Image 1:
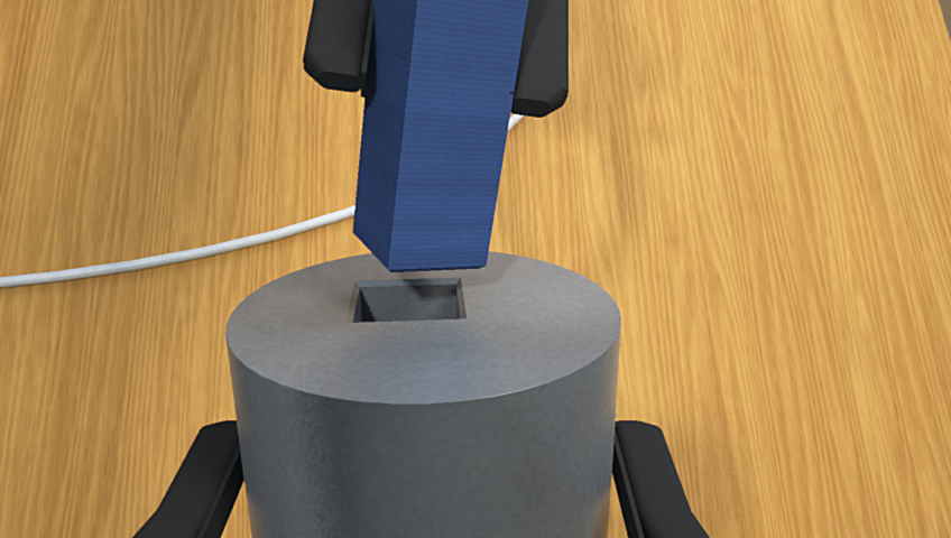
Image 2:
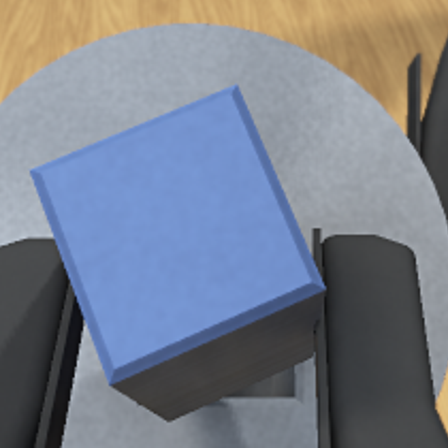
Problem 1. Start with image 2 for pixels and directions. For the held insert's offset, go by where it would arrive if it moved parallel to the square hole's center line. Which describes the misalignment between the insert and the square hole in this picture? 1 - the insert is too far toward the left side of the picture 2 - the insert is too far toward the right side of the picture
1
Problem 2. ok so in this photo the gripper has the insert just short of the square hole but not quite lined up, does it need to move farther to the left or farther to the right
farther to the right
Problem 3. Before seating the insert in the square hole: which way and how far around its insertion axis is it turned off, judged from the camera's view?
counterclockwise 23°
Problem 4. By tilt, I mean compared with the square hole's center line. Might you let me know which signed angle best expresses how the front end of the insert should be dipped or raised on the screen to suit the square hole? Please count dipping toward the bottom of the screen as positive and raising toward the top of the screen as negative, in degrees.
-2°
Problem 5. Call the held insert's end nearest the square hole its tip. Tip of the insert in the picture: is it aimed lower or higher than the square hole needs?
lower
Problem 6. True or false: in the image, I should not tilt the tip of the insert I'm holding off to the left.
False
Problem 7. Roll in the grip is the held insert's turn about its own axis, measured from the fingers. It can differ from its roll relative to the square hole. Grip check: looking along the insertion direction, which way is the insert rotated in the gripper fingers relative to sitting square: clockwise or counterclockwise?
Counterclockwise
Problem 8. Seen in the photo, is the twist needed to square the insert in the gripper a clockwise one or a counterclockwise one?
It's a clockwise twist.
